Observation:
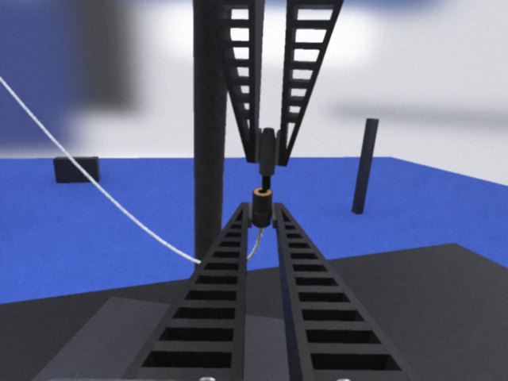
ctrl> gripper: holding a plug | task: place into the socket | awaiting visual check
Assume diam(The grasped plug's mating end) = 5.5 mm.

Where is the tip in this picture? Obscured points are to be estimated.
(266, 189)
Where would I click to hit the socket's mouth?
(262, 191)
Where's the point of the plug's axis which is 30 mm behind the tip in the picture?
(268, 142)
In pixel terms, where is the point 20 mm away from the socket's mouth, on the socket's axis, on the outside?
(263, 161)
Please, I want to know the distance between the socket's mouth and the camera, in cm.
18.0 cm
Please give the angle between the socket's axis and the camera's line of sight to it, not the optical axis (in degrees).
63°
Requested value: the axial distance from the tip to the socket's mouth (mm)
0.2 mm
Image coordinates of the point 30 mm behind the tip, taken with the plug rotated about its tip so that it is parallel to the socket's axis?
(268, 142)
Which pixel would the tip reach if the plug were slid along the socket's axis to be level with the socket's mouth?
(266, 189)
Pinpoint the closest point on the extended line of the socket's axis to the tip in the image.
(262, 191)
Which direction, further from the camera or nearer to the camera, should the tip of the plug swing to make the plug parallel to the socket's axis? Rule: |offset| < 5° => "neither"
neither
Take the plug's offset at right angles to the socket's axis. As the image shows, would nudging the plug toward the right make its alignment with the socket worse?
Yes
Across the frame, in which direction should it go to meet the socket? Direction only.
left
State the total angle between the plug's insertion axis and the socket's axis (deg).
0°
